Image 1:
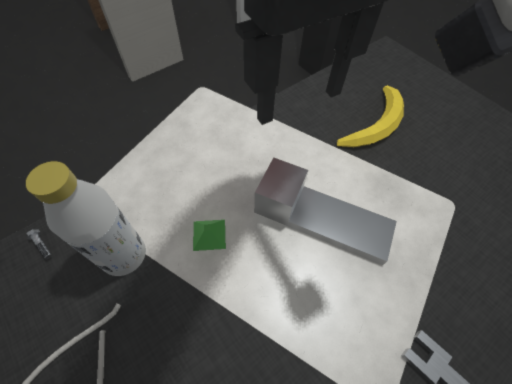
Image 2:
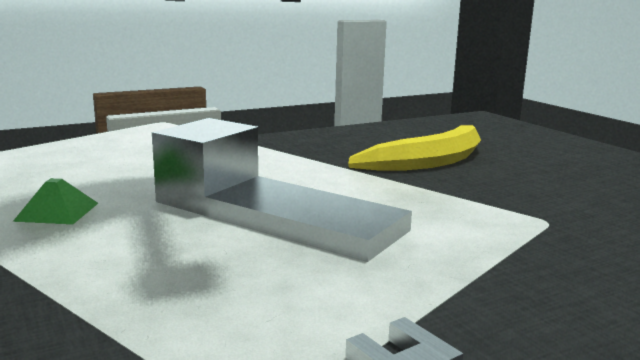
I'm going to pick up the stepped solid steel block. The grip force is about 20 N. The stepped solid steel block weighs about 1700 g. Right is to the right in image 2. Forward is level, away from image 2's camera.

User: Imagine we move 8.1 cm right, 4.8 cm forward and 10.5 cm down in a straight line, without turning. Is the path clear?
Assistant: Yes
